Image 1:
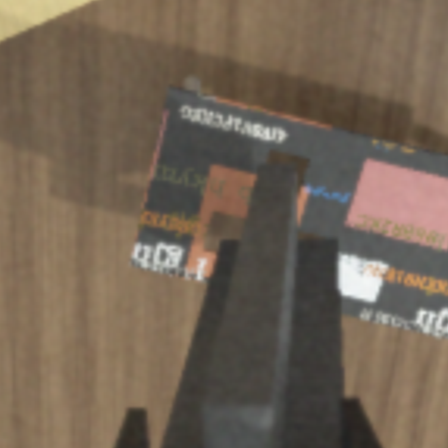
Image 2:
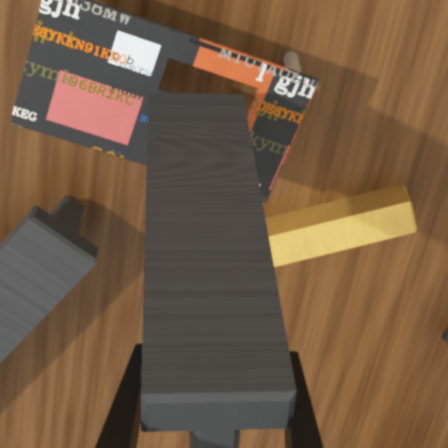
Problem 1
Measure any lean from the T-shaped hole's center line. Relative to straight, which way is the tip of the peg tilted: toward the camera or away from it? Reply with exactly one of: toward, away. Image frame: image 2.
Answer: toward

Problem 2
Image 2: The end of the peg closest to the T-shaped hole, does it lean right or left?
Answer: It leans left.

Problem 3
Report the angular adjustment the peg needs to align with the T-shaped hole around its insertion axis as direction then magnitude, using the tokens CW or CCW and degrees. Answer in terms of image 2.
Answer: CW 17

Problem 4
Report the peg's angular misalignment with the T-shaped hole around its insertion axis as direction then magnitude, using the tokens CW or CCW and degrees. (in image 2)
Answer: CCW 17

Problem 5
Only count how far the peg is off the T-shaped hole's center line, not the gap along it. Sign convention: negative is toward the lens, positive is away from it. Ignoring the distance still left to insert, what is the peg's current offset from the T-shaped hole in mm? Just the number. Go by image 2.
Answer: 1.6

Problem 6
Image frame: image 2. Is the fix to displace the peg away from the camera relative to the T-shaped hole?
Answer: No

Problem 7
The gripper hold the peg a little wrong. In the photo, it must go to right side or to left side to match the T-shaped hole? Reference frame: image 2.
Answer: Right side

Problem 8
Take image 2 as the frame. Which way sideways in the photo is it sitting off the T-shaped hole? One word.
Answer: left
